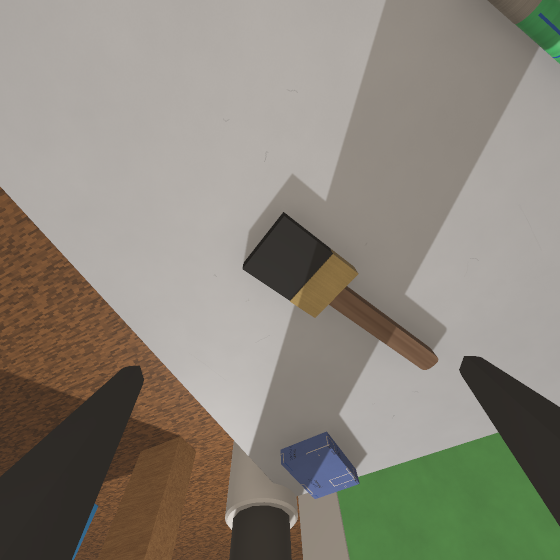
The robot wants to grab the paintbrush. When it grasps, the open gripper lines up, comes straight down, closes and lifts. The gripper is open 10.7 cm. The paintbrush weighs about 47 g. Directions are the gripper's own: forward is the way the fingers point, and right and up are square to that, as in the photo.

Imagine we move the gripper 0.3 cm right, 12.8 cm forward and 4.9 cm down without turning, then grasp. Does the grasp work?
No.

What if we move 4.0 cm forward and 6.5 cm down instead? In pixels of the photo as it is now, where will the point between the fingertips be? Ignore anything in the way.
(292, 404)

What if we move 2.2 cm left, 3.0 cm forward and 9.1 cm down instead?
(254, 453)

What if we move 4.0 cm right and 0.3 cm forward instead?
(418, 357)
